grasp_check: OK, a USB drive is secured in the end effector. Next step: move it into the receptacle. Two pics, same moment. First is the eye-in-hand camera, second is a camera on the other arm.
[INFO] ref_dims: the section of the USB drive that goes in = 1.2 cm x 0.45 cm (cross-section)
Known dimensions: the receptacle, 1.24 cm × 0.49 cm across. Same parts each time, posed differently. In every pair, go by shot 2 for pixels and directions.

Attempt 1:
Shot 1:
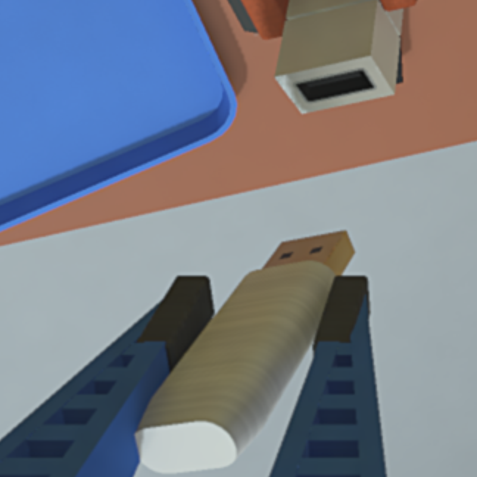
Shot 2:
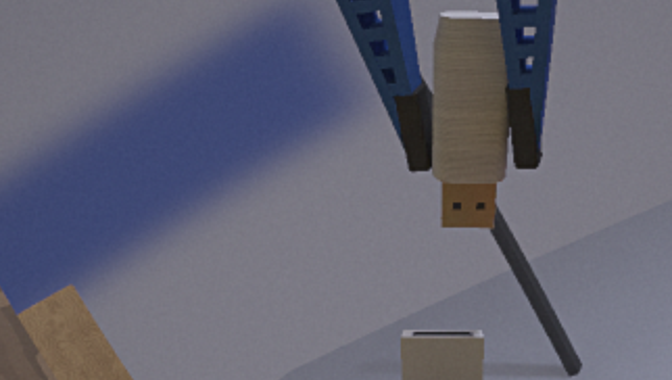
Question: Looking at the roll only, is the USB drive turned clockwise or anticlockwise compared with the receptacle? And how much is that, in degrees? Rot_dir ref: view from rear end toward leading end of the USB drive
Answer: 1.3° anticlockwise
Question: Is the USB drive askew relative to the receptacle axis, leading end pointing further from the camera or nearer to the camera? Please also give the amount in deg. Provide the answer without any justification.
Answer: 28.5° further
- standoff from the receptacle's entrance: 23.6 mm

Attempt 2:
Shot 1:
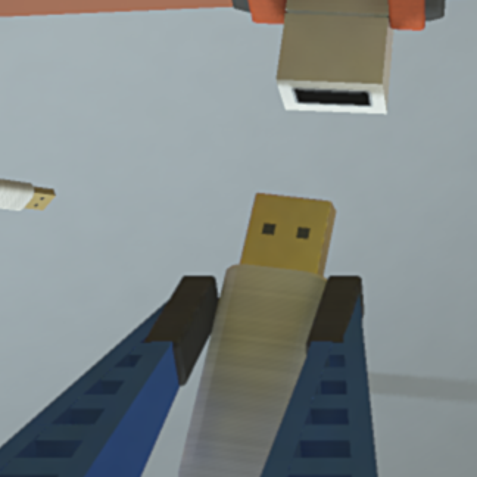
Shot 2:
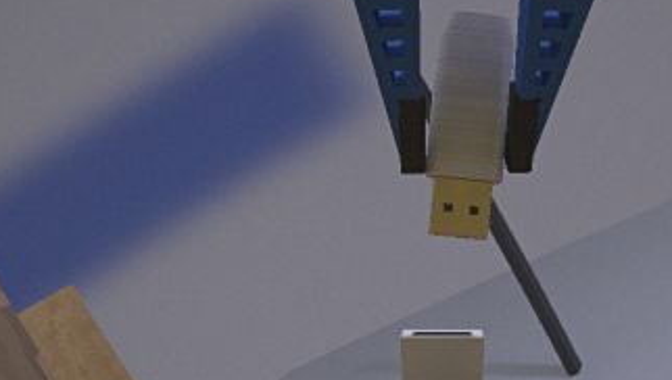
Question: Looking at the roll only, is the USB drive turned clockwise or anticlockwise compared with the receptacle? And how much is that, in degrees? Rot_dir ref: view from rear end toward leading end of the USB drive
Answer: 2.7° anticlockwise
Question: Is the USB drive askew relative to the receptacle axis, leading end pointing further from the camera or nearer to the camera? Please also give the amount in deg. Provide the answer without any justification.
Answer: 4.1° nearer
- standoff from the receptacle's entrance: 20.8 mm

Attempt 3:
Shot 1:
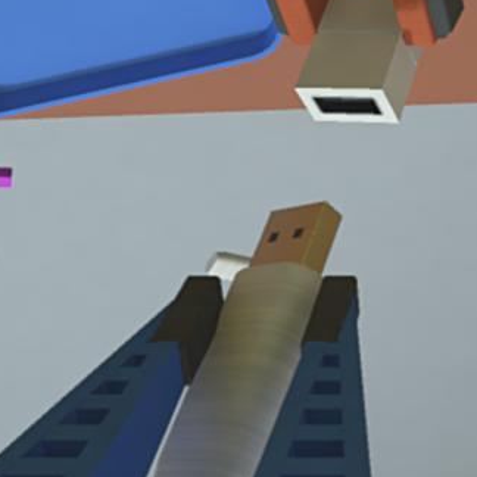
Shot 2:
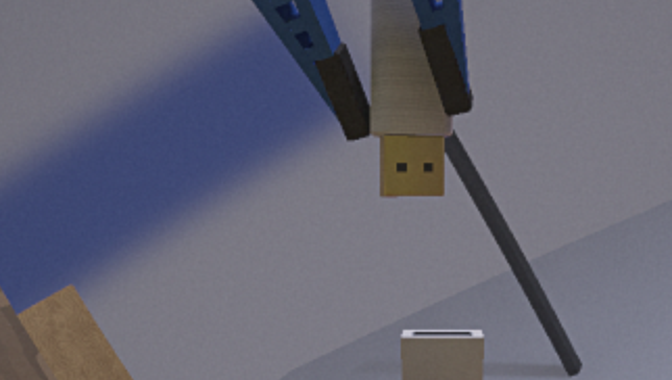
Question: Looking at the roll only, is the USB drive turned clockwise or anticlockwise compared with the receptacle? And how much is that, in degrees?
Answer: 18.8° anticlockwise
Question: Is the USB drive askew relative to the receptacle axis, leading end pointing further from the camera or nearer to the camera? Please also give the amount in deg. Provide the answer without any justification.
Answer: 2.7° further
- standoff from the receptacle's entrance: 28.9 mm
